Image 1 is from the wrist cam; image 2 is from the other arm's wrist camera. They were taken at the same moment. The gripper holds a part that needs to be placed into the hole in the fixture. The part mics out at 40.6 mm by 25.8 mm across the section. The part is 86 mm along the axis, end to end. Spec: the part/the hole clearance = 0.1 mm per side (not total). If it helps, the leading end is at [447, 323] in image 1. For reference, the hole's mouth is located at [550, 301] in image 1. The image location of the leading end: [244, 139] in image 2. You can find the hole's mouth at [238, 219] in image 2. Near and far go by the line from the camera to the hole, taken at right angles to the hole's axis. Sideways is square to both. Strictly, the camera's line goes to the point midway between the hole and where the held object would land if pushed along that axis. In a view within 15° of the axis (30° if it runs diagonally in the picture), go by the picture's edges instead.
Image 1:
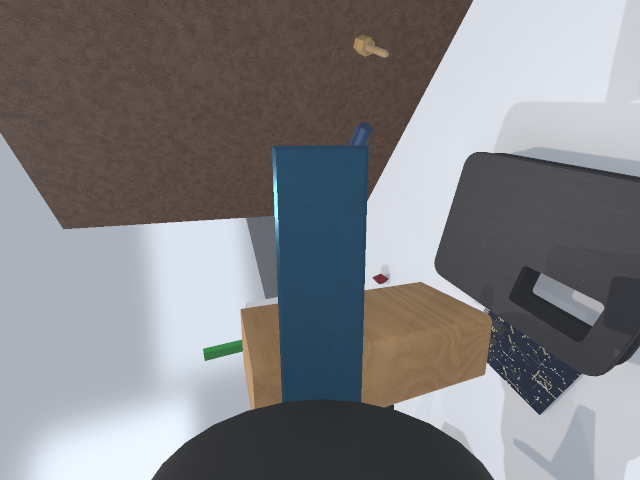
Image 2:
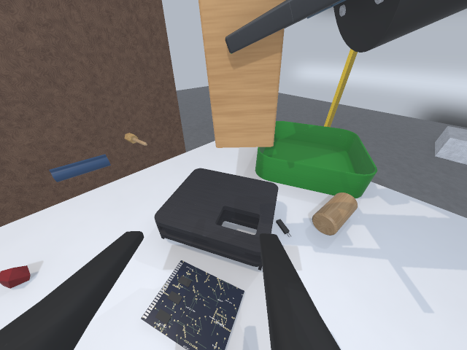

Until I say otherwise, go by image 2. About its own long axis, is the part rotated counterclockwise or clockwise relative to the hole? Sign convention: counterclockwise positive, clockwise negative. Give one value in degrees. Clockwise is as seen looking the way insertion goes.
15

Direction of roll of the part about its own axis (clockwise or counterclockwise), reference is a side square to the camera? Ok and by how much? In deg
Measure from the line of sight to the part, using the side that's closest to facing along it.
0°

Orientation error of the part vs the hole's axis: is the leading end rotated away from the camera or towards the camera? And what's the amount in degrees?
1° towards

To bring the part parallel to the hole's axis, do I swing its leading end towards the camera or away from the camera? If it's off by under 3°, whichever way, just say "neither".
neither

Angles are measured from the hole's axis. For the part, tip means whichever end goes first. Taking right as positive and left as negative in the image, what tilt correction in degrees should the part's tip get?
-4°

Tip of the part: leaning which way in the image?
Right

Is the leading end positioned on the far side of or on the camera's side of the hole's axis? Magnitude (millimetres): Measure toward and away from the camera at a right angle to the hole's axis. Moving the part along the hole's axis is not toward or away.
7 mm to the far side
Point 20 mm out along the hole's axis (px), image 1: [528, 308]
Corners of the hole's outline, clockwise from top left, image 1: [523, 264], [606, 305], [580, 344], [507, 298]
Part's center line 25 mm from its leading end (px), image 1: [399, 333]
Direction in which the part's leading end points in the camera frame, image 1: [0.94, -0.07, 0.34]
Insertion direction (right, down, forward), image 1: [0.91, -0.10, 0.40]
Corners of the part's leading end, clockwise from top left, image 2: [219, 133], [269, 132], [273, 146], [215, 147]
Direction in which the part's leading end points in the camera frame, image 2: [0.05, 0.81, 0.58]
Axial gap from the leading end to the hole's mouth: 83 mm
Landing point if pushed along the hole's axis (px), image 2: [239, 213]
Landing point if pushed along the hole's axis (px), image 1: [554, 290]

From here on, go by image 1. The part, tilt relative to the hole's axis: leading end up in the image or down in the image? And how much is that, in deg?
3° down

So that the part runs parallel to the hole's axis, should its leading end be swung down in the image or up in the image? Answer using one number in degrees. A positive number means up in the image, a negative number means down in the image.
3

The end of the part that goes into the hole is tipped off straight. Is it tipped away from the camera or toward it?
toward

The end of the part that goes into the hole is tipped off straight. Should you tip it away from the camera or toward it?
away
